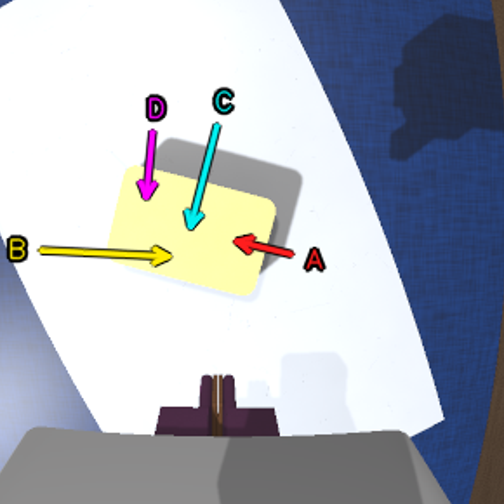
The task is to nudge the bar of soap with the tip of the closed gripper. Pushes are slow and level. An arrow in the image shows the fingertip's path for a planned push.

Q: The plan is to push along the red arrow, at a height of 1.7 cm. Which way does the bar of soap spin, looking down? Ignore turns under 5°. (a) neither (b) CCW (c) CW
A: a
